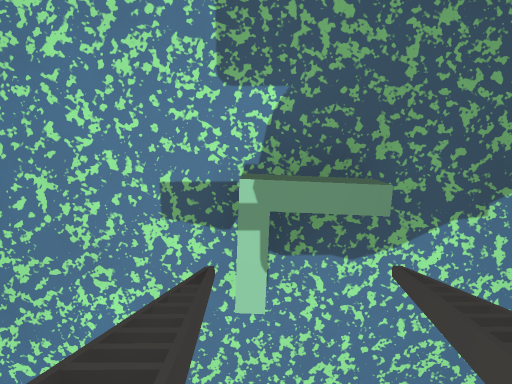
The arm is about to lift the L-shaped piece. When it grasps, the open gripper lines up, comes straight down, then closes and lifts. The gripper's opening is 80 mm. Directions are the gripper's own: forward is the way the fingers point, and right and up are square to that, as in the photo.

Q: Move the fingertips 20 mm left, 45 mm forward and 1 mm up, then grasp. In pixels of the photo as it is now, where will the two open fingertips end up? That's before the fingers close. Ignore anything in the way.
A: [191, 239] and [327, 239]

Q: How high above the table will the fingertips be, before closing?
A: 11 mm

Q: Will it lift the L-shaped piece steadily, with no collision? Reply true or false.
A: true

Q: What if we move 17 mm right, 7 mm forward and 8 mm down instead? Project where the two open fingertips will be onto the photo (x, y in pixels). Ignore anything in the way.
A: [253, 281] and [421, 281]

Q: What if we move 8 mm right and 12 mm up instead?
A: [232, 246] and [411, 246]

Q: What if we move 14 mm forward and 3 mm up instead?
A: [218, 253] and [380, 253]
